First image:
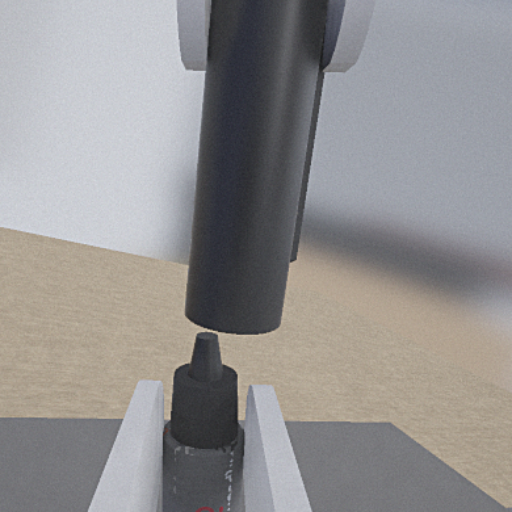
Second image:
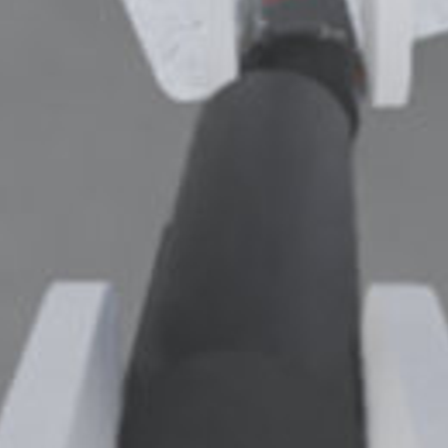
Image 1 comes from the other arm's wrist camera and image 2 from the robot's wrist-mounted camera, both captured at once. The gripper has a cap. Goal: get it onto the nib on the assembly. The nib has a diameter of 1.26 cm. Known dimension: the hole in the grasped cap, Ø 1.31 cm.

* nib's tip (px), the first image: (207, 335)
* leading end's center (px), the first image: (232, 318)
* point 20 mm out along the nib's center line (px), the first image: (211, 218)
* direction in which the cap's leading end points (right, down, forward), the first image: [-0.09, 0.96, 0.27]
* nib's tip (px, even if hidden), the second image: (311, 149)
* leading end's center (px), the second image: (272, 143)
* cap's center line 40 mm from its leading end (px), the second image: (248, 385)
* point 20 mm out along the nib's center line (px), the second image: (323, 243)
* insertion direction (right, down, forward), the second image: [0.03, -0.35, 0.94]
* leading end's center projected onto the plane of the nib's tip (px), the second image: (271, 127)
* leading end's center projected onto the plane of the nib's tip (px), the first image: (230, 341)
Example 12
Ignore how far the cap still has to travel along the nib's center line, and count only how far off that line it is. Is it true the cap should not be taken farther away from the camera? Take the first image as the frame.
No
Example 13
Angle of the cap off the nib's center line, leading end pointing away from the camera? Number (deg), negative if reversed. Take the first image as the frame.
-0.3
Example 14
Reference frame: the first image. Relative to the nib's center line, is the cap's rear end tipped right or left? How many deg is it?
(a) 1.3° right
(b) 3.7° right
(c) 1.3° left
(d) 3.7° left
b
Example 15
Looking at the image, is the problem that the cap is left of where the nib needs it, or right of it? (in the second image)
It's left of it.
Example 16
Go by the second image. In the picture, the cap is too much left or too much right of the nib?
Too much left
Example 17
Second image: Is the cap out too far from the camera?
No
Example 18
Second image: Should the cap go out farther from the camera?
Yes
